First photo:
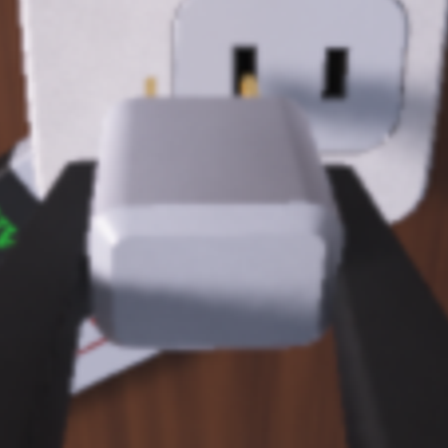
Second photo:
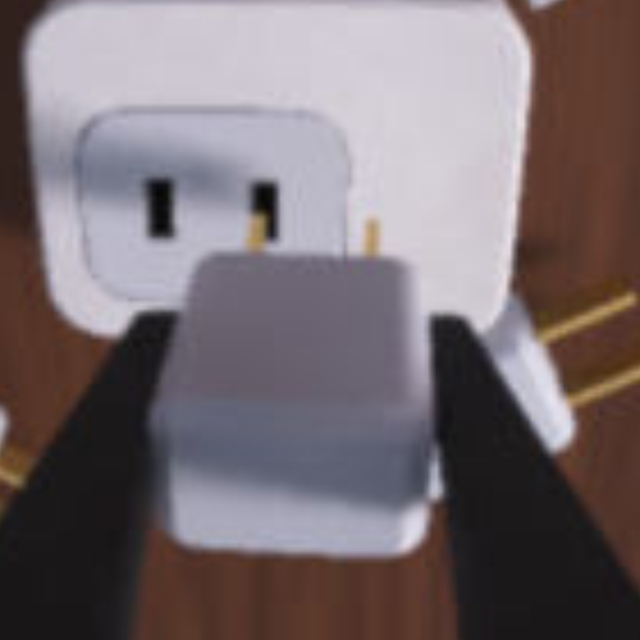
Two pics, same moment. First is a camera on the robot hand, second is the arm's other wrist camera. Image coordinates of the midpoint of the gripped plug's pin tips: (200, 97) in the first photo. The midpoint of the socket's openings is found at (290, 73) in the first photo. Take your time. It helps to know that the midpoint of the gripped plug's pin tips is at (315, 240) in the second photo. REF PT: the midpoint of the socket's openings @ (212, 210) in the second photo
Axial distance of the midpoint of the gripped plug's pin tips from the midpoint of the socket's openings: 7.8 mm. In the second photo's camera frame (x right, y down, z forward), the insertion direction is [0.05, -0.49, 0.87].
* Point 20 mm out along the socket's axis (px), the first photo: (304, 141)
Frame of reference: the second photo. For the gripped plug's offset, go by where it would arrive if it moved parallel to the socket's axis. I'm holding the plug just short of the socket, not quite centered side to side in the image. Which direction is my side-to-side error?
Rightward.
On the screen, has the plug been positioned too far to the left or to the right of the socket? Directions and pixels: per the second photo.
It has been positioned too far to the right.
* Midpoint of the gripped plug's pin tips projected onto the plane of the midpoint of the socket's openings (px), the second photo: (315, 211)
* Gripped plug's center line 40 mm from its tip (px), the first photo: (215, 274)
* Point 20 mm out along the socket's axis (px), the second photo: (193, 293)
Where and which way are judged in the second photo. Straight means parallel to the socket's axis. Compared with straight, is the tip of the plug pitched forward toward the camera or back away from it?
The tip is pitched forward toward the camera.
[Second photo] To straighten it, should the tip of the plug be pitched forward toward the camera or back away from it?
The tip should be pitched back away from the camera.
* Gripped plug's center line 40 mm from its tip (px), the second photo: (291, 473)
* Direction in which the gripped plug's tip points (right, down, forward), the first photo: [-0.02, -0.45, 0.90]
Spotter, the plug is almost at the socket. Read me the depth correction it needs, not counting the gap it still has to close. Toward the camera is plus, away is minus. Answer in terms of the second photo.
-2 mm
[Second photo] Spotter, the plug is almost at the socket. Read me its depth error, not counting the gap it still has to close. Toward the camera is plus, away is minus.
+2 mm
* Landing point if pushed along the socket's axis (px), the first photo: (200, 73)
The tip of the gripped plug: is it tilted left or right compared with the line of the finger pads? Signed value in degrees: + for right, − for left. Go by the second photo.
3.0
